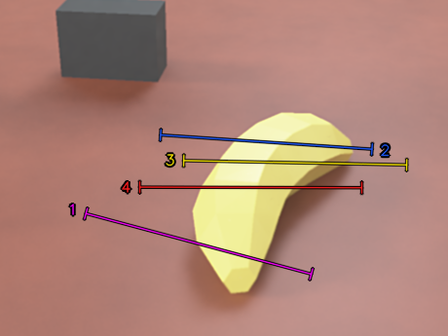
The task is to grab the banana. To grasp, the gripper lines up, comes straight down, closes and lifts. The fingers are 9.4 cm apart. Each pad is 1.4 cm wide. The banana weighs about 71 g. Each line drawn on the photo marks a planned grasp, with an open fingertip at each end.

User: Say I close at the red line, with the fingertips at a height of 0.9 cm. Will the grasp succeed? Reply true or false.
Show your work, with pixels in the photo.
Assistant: Open fingertips: (139, 187) and (361, 187)
Way in: clear.
The fingers overlap it by 2.1 cm from their tips.
Width at the pads: 4.0 cm
Once gripped, the pads press on it about 5° from head-on.
Weight: about 71 g
Center of mass: (265, 179), 0.4 cm horizontally from the middle of where it's gripped
The pads can hold that.
Answer: true
